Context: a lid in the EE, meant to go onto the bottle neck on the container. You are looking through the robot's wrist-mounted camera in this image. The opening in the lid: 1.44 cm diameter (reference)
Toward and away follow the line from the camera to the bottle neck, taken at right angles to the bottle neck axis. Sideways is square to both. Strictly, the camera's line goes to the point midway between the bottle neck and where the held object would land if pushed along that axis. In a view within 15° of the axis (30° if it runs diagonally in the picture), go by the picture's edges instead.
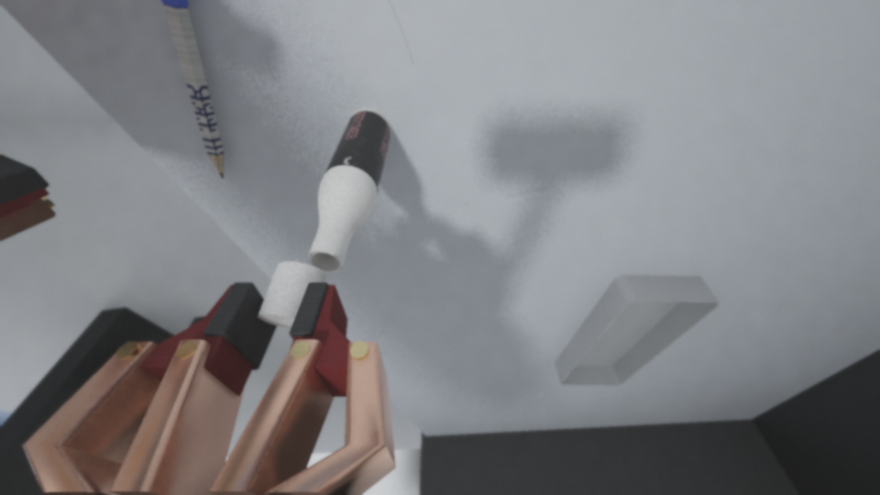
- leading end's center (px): (303, 272)
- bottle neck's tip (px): (325, 262)
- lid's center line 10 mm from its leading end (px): (294, 298)
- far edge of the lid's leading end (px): (301, 279)
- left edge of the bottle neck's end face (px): (307, 257)
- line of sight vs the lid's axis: 70 degrees
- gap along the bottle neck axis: 10.1 mm
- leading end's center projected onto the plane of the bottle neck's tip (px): (311, 251)
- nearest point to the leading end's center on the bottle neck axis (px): (318, 282)

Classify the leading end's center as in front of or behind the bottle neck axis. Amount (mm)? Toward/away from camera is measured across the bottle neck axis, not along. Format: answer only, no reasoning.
4.1 mm in front

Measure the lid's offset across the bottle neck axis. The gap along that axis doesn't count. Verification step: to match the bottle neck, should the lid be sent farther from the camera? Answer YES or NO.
YES

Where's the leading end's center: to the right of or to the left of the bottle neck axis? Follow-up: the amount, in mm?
6.1 mm left

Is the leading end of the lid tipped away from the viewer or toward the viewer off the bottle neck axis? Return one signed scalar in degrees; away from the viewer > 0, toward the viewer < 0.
-15
